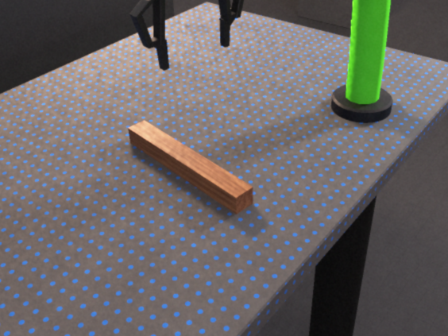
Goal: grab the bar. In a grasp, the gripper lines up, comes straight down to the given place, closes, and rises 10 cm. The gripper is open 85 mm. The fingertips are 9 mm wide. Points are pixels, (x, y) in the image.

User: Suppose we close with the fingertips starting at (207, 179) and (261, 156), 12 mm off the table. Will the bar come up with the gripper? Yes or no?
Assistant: No
